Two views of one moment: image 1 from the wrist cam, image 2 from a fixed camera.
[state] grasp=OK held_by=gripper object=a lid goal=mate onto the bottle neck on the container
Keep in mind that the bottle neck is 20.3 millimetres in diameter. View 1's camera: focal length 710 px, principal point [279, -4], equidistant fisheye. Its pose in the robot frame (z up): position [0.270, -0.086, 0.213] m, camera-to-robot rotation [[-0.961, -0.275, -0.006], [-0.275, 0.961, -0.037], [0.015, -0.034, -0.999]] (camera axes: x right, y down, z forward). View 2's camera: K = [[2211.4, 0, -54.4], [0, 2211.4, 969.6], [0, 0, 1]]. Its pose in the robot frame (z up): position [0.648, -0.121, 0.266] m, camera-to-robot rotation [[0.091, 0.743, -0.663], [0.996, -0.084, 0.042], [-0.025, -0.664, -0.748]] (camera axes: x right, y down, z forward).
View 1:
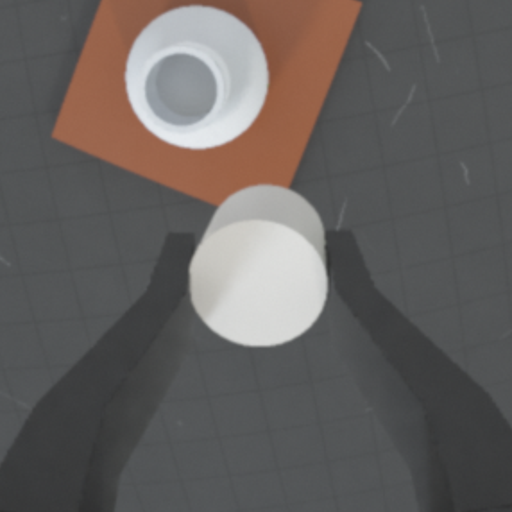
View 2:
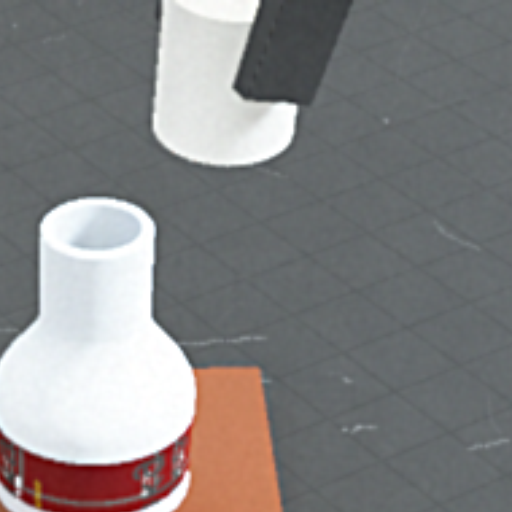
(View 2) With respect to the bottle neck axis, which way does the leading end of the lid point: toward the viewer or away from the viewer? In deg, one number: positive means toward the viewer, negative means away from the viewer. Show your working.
If it were straight, the lid would be seen about 62° from end-on
It's seen about 60° from end-on
Its tail end leans 62 - 60 = 2° toward the viewer, so its leading end points away from the viewer
Answer: -2
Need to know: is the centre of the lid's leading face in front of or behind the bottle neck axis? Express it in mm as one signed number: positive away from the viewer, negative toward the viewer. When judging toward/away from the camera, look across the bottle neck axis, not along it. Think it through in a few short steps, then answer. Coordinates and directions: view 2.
Leading end at [222, 128], bottle neck at [97, 227]
Gap along the axis ≈ 2.6 mm
Pushed straight on, it lands at [221, 140]
Its miss has a component of 89.2 px away from the viewer
Scale that way ≈ 2.76 px/mm
Offset = 89.2 / 2.76 = 32.3 mm
Answer: +32.3
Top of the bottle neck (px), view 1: [180, 89]
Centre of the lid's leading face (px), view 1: [266, 240]
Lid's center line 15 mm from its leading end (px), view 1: [262, 262]
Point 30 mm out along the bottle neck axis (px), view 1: [160, 105]
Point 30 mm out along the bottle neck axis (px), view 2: [101, 67]
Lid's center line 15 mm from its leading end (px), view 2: [230, 53]
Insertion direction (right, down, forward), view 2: [0.02, 0.66, 0.75]
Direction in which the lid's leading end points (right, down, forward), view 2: [0.00, 0.62, 0.78]
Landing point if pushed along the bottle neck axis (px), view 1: [266, 236]
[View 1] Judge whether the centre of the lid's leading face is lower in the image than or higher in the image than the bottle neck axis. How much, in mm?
Lower, 34.2 mm
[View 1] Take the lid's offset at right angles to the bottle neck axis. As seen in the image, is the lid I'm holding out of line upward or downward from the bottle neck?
downward
